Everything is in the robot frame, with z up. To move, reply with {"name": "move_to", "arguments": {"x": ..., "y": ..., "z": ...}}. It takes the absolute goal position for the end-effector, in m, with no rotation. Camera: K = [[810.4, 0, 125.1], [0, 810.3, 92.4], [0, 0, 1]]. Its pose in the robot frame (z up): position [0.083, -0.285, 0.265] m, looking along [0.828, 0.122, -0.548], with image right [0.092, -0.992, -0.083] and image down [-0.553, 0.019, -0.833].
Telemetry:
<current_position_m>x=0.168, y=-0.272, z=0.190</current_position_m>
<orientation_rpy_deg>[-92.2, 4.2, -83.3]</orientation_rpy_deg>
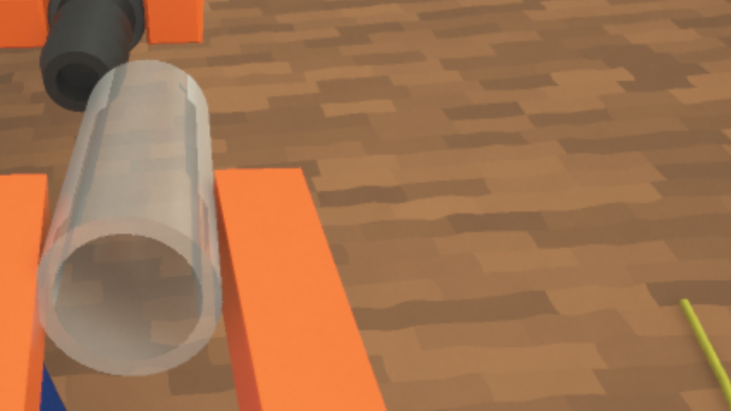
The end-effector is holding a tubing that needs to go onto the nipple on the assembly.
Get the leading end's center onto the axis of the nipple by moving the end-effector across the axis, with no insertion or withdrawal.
{"name": "move_to", "arguments": {"x": 0.168, "y": -0.259, "z": 0.193}}

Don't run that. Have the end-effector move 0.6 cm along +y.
{"name": "move_to", "arguments": {"x": 0.168, "y": -0.266, "z": 0.190}}
